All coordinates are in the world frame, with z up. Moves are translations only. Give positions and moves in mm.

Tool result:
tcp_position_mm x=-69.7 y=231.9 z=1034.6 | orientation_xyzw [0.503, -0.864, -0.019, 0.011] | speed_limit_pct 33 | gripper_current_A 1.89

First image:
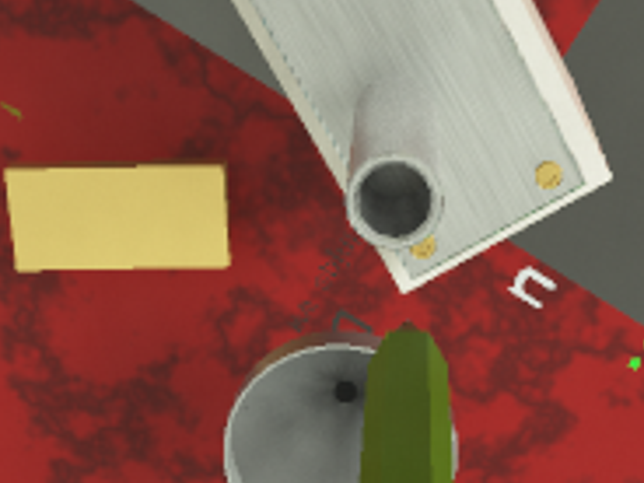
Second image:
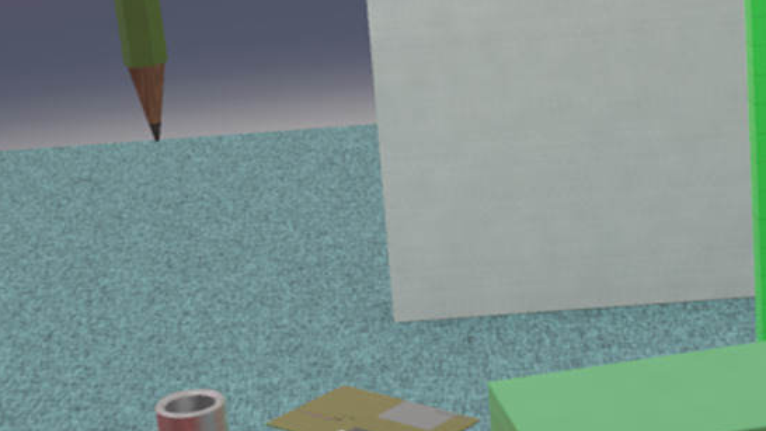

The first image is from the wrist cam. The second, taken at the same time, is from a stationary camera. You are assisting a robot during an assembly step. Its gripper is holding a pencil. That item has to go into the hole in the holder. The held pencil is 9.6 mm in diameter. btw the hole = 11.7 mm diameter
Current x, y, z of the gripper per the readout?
x=-69.7 y=231.9 z=1034.6
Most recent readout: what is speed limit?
33%
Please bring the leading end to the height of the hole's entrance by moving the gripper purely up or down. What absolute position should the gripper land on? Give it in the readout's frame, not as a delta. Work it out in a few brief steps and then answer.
Now at x=-69.7 y=231.9 z=1034.6
Move by x=0.0 y=0.0 z=-60.0
x: -69.7 + 0.0 = -69.7
y: 231.9 + 0.0 = 231.9
z: 1034.6 - 60.0 = 974.6
So: x=-69.7 y=231.9 z=974.6
